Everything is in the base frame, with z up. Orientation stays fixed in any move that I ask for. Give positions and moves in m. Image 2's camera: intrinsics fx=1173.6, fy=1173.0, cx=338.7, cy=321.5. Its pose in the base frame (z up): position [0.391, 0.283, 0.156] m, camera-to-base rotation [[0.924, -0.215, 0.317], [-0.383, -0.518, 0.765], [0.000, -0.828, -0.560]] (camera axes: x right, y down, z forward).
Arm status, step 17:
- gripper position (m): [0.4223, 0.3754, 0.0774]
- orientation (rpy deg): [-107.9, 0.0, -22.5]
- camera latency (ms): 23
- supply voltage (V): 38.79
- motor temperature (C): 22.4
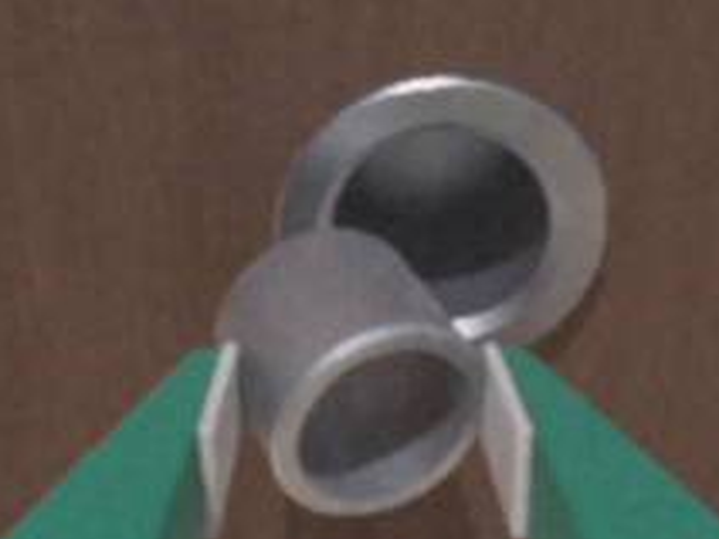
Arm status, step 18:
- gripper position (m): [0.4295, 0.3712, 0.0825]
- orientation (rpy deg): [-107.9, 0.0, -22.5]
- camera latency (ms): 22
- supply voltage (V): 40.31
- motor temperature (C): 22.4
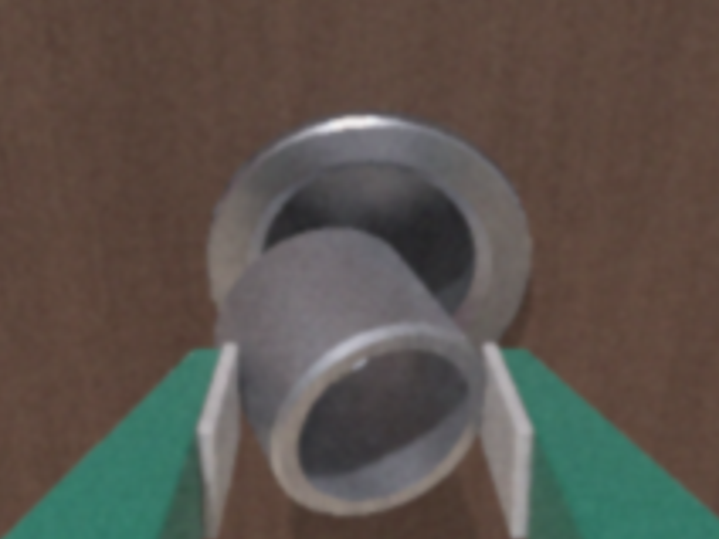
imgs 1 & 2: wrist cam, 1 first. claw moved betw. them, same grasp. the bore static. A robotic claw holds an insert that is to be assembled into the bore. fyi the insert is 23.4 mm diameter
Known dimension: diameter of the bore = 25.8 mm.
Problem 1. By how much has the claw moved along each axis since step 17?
[0.0072, -0.0042, 0.0051]
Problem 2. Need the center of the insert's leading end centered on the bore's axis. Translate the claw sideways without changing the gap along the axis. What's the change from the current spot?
[0.0056, -0.0023, 0.0001]
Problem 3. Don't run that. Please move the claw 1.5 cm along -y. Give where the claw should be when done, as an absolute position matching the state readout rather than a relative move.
[0.4295, 0.3562, 0.0825]
